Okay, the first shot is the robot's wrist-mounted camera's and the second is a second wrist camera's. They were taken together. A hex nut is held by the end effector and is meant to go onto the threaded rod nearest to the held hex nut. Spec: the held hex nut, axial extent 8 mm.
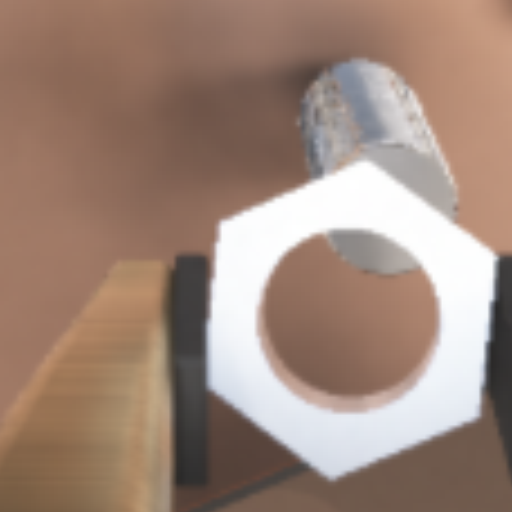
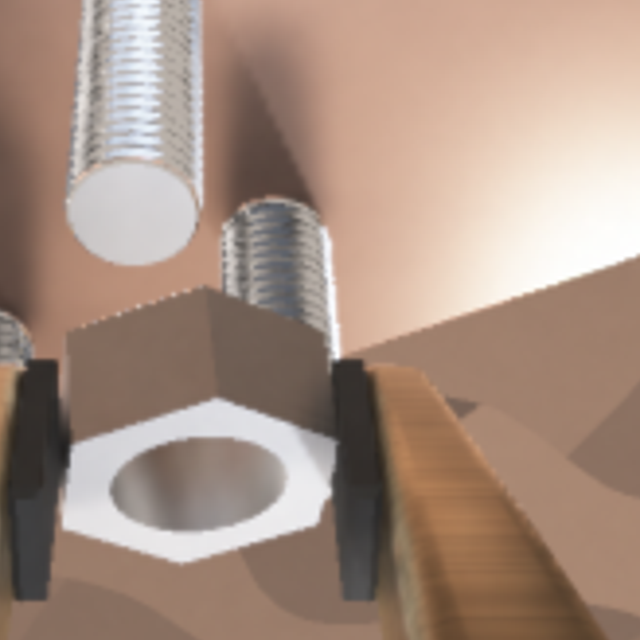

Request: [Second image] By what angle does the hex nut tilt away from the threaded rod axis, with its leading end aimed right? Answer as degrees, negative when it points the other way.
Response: -5
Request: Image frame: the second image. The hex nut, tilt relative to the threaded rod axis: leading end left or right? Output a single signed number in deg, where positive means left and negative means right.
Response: 5
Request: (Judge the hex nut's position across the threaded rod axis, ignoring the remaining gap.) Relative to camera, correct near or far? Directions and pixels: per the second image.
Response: Far
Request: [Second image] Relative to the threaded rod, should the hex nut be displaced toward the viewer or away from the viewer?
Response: Away from the viewer
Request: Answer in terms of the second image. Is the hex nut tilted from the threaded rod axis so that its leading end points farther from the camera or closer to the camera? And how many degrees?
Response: 13° closer
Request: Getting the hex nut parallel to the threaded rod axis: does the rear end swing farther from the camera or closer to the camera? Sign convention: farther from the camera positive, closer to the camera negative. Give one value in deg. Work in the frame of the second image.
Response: -13
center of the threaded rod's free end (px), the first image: (388, 210)
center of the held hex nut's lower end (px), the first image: (350, 309)
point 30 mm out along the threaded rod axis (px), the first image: (433, 348)
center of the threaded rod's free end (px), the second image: (133, 215)
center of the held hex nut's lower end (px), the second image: (187, 371)
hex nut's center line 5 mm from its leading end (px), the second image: (194, 437)
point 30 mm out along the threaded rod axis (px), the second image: (121, 521)
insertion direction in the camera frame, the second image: [0.00, -0.60, 0.80]
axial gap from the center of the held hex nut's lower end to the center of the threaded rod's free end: 18.3 mm
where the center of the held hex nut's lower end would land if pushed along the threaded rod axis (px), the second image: (187, 199)
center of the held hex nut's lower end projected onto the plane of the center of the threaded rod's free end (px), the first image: (333, 230)
